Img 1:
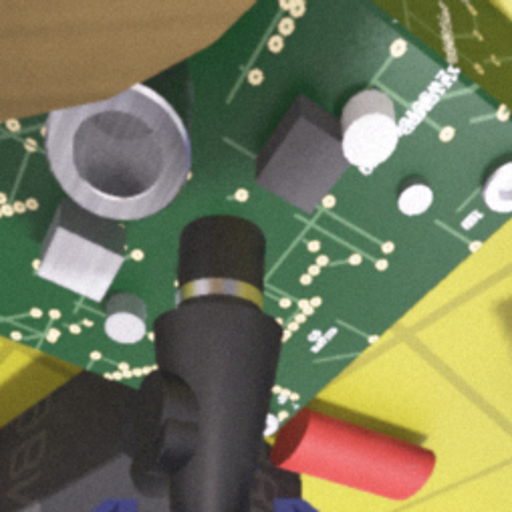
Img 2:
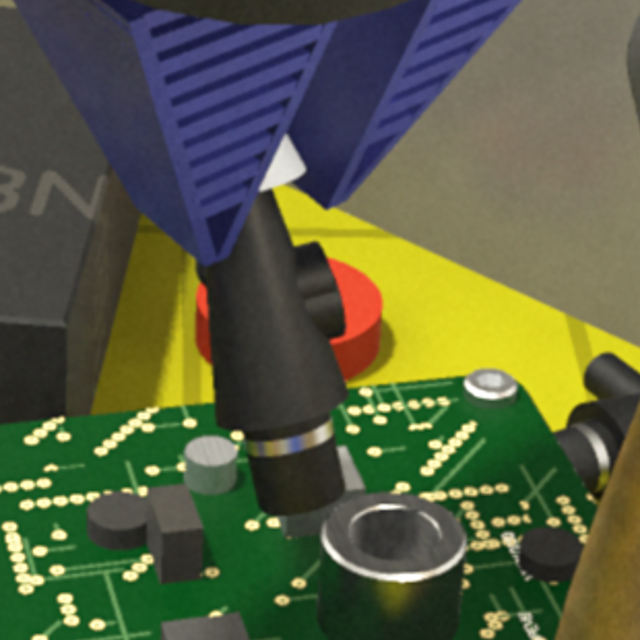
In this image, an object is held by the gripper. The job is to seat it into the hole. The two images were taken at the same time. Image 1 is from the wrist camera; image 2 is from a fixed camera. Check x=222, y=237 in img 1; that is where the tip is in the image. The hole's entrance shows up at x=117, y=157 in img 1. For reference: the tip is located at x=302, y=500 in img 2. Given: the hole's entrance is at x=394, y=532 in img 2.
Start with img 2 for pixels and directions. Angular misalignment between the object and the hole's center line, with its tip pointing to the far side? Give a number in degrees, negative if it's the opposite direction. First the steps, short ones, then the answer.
If it were straight, the object would be seen about 55° from end-on
It's seen about 73° from end-on
Its rear end leans 73 - 55 = 18° to the far side, so its tip points to the near side
=> -18
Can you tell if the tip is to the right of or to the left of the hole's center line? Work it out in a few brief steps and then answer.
Tip at x=302, y=500, hole at x=394, y=532
Gap along the axis ≈ 8.2 mm
Pushed straight in, it lands at x=299, y=563
Its miss has a component of 93.1 px left
Scale that way ≈ 9.23 px/mm
Offset = 93.1 / 9.23 = 10.1 mm
=> left
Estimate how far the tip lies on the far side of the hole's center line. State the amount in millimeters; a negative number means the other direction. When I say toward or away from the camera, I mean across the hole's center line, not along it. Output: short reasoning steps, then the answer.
Img 2: tip at x=302, y=500, hole at x=394, y=532
Img 1: tip at x=222, y=237, hole at x=117, y=157
Let g be the gap along the axis, d the offset away from img 2's camera, and s the offset to the right in img 2
s ≈ -10.1 mm
In img 2 it looks 2.6 mm out along the axis: 0.81 g + 0.59 d + 0.01 s = 2.6
In img 1 it looks 12.0 mm across the axis (right is positive): -0.59 d - 0.81 s = 12.0
Solving: g = 8.0 mm, d = -6.5 mm
=> -6.5
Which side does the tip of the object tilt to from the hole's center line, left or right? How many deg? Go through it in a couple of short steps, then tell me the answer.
Tip at x=302, y=500
20 mm back along its center line: x=263, y=319
If it were straight, that would be at x=313, y=338
The difference has a component of 52.8 px left
At about 9.68 px/mm, that's 52.8 / 9.68 = 5.5 mm
Its rear end leans asin(5.5 / 20) = 16° that way, so its tip points right
=> right, 16 degrees
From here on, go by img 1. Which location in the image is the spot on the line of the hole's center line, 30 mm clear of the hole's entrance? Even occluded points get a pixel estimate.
x=96, y=373
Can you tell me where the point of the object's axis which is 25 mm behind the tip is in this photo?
x=211, y=466
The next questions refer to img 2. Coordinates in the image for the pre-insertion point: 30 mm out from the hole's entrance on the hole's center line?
x=414, y=297
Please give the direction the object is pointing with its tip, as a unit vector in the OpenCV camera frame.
[0.20, 0.97, 0.15]
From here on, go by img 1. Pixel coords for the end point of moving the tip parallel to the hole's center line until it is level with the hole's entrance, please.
x=223, y=185
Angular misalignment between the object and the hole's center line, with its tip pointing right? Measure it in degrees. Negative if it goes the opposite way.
0
